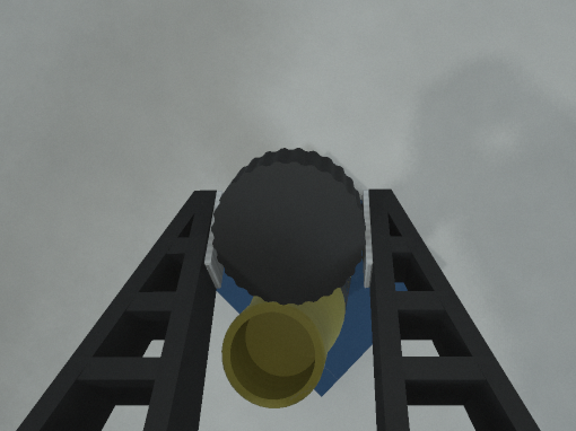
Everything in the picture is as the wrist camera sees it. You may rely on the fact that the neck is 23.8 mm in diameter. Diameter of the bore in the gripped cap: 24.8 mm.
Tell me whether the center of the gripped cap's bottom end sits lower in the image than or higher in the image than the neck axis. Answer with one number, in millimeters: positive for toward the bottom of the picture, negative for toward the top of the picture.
-32.1

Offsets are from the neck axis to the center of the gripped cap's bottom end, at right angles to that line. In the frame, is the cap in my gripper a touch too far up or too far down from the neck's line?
up

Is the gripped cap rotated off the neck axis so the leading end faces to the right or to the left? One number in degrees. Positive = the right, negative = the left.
-4

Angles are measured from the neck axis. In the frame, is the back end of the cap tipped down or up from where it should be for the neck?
down

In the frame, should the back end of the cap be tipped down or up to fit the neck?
up

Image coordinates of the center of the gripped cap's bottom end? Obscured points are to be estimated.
(293,215)

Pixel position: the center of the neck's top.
(272,355)

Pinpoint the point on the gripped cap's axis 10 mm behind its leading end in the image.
(289,234)

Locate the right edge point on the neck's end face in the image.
(322,357)

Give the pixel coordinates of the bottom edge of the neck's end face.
(272,407)

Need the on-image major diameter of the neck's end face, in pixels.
103

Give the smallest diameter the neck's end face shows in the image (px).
99

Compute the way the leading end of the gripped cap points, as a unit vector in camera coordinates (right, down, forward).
[0.02, -0.27, 0.96]

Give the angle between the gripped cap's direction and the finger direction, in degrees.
36

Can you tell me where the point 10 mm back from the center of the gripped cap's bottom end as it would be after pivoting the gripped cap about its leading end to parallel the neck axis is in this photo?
(285,217)

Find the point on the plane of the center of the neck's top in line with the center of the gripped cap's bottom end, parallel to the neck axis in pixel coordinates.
(299,213)
